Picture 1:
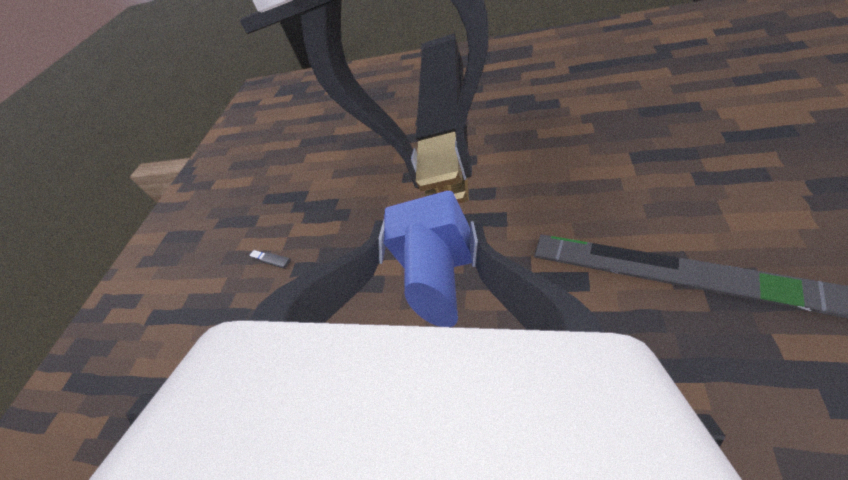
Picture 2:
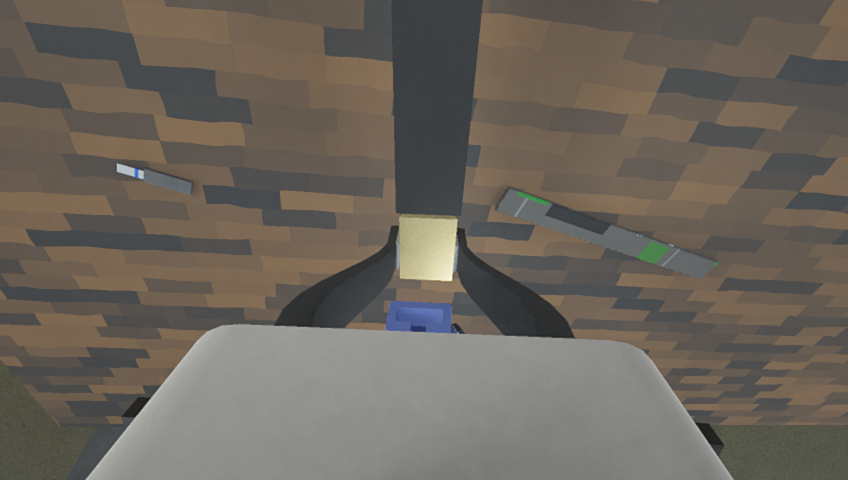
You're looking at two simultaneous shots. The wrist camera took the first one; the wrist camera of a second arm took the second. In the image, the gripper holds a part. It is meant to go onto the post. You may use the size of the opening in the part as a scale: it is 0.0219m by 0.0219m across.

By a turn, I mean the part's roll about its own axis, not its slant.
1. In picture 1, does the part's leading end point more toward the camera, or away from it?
away
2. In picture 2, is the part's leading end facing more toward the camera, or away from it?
toward
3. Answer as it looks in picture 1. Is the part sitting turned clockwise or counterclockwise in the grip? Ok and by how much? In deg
counterclockwise, 21 degrees
